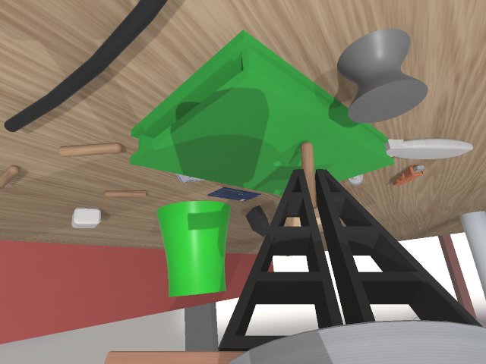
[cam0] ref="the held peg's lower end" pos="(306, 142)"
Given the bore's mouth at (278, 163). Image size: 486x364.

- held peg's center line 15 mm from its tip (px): (308, 170)
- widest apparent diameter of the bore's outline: 12 px
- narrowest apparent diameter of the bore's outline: 4 px
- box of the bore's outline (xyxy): [271, 161, 284, 166]
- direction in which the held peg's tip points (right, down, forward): [0.00, -0.96, 0.29]
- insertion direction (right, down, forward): [-0.10, -0.94, 0.32]
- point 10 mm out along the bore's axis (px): (280, 179)
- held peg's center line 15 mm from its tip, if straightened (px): (311, 169)
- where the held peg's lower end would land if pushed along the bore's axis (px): (306, 140)
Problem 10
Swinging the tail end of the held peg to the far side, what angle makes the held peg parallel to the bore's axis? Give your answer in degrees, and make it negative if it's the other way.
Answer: -1
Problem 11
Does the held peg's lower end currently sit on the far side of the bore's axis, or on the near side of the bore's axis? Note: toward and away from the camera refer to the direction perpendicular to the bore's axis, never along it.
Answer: near side
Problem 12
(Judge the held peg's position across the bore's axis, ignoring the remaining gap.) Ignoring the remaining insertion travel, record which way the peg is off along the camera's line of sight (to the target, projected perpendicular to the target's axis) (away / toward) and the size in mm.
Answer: Toward, 26 mm
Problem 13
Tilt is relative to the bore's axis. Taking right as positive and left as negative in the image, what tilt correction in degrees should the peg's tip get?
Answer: -6°
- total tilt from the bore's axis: 6°
